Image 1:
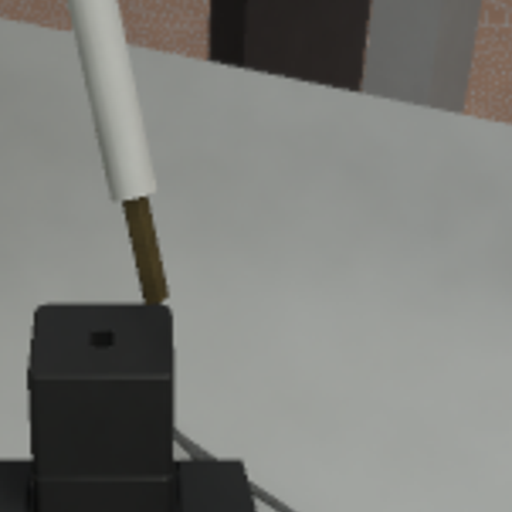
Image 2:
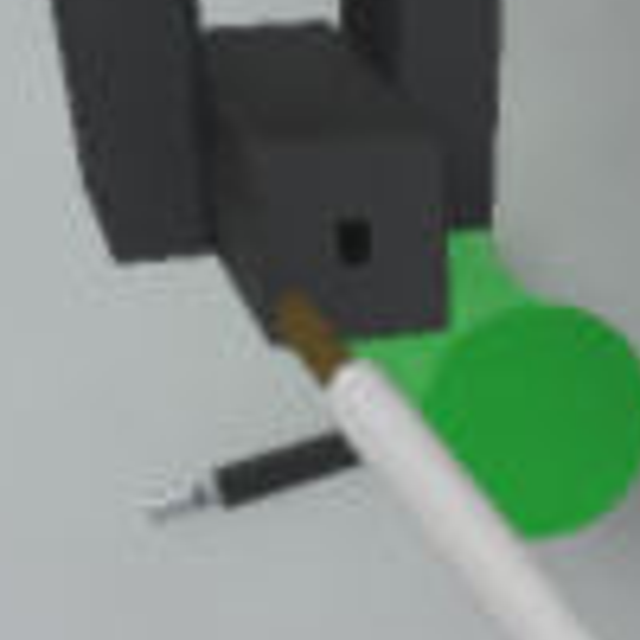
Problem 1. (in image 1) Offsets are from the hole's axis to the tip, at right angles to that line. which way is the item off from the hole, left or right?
right
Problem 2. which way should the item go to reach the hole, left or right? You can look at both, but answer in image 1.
left
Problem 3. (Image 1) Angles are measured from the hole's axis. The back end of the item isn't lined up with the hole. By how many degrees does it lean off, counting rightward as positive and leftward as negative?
-12°
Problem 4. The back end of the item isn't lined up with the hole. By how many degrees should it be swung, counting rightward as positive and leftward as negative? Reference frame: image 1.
+12°
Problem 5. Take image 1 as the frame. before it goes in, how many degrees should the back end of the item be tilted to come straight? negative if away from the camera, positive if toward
+16°
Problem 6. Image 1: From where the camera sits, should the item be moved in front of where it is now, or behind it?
in front
